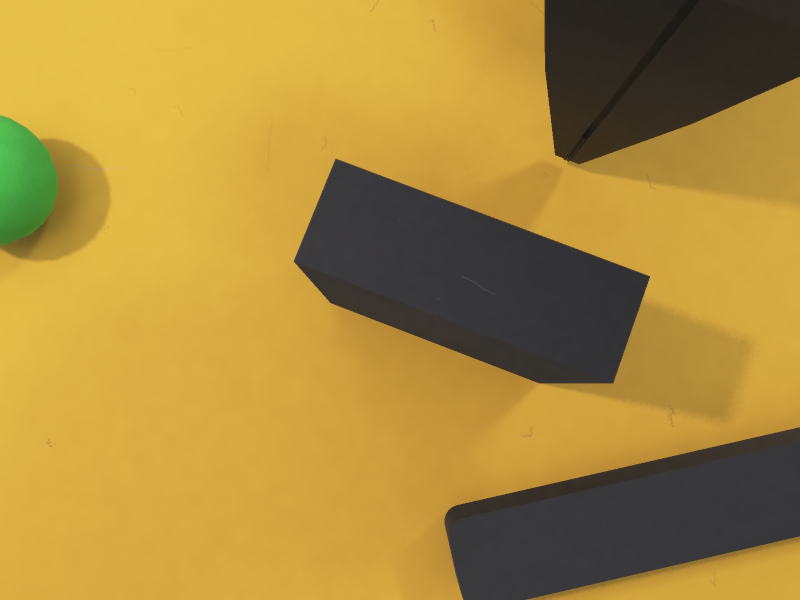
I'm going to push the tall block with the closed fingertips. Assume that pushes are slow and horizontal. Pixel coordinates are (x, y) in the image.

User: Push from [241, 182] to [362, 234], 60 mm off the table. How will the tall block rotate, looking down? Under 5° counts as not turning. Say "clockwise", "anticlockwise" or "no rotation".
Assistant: no rotation
